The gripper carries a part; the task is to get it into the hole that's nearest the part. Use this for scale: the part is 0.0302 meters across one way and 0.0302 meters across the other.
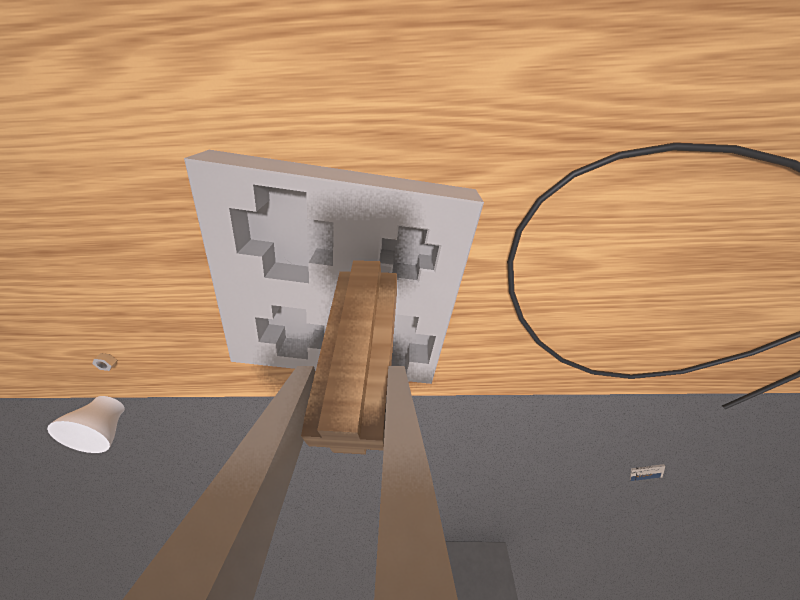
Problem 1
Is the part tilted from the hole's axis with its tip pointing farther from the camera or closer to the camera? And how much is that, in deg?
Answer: closer, 17°

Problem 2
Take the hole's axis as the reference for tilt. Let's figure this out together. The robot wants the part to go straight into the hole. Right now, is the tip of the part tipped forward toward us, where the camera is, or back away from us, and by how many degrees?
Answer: Forward toward us, 17 degrees.

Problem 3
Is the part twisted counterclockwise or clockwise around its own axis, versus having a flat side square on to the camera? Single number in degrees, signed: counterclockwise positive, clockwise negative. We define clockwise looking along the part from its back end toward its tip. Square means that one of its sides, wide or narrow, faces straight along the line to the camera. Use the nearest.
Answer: 11

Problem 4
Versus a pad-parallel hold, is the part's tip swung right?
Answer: yes

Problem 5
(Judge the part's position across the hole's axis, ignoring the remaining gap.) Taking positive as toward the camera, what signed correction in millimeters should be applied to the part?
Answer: +11.1 mm

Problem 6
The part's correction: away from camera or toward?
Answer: Toward the camera.

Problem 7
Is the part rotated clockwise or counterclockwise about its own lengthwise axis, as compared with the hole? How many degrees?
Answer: counterclockwise, 8°

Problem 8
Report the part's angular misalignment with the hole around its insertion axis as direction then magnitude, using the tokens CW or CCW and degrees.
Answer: CCW 8

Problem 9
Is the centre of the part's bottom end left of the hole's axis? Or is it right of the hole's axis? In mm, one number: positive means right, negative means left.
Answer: -20.1

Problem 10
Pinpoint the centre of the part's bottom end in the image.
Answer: (369, 280)

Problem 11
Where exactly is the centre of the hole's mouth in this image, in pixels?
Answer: (408, 255)

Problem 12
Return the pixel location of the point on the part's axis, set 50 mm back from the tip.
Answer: (356, 364)

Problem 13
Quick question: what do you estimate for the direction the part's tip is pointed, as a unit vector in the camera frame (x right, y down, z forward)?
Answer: [0.05, -0.78, 0.63]

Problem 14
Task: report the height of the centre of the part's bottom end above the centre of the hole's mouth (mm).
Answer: 13.5 mm

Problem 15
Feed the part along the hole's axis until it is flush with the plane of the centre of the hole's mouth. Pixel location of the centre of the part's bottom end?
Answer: (371, 268)
